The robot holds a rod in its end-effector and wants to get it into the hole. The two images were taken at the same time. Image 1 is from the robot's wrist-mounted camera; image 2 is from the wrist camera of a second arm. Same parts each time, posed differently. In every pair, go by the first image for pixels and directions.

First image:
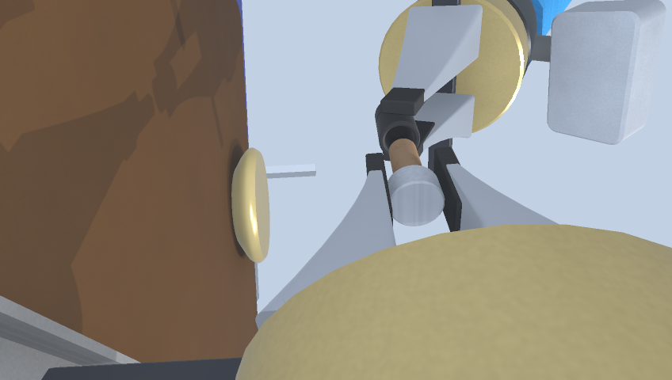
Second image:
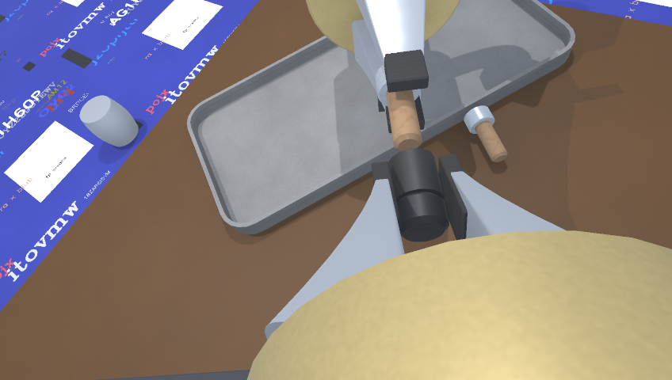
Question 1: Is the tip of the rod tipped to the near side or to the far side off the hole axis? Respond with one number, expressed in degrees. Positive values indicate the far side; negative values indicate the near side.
0
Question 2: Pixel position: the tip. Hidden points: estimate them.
(401, 149)
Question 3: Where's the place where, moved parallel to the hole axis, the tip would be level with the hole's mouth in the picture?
(399, 140)
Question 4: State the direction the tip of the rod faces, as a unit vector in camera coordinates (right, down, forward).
[0.01, -0.55, 0.83]
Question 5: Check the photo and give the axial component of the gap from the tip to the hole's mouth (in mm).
6.5 mm

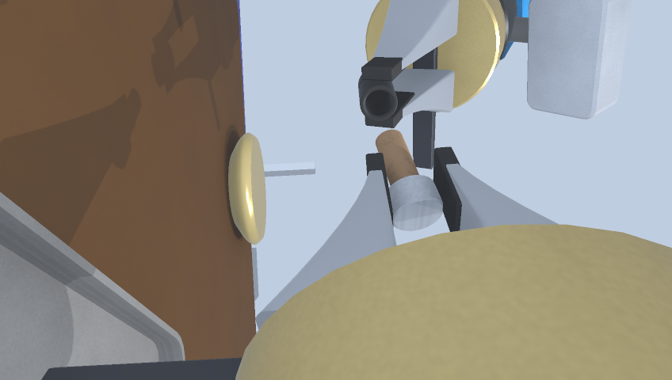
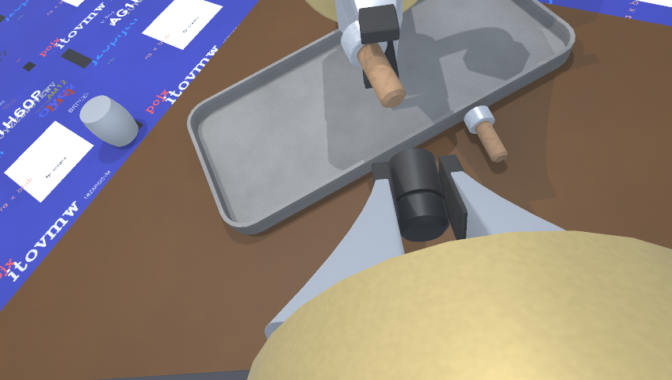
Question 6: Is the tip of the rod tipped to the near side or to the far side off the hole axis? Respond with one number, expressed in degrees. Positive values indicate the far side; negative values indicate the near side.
-19
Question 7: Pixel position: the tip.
(387, 137)
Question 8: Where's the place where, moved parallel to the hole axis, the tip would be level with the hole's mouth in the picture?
(381, 108)
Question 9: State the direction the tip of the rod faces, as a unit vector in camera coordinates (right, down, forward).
[-0.18, -0.75, 0.63]
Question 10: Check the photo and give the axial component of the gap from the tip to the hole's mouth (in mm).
25.1 mm

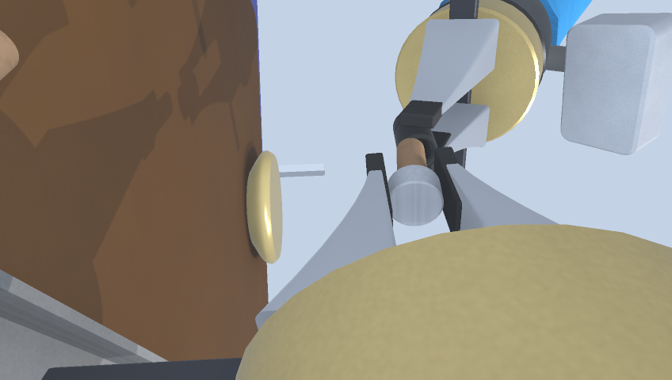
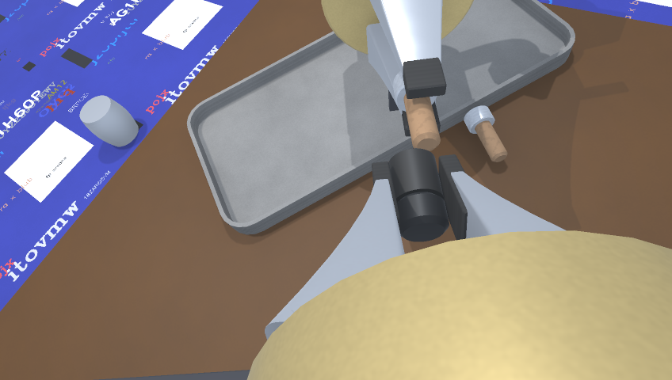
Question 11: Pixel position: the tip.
(410, 148)
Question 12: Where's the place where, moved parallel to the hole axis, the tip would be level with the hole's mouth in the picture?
(407, 136)
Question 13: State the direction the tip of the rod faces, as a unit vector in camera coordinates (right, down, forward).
[0.11, -0.56, 0.82]
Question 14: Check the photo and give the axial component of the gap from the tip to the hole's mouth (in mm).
8.8 mm
